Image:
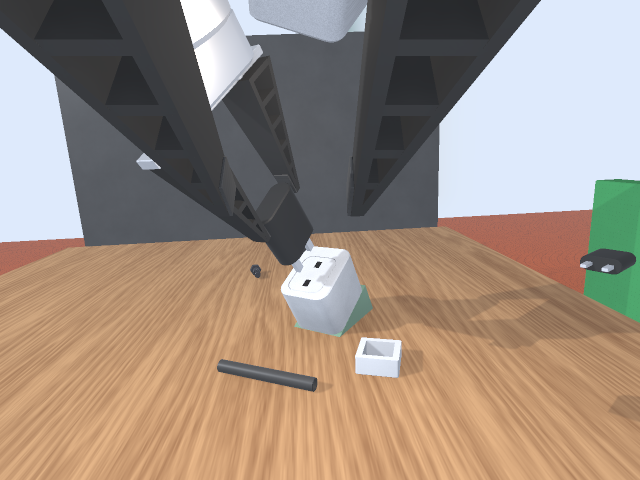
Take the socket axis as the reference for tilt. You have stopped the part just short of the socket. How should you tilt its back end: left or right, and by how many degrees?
Right, 6°
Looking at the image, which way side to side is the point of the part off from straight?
Right
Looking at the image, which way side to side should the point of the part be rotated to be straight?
Left
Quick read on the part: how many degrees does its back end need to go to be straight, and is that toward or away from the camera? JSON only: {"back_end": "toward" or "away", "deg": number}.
{"back_end": "away", "deg": 6}
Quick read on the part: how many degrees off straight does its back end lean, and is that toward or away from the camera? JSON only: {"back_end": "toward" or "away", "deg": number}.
{"back_end": "toward", "deg": 6}
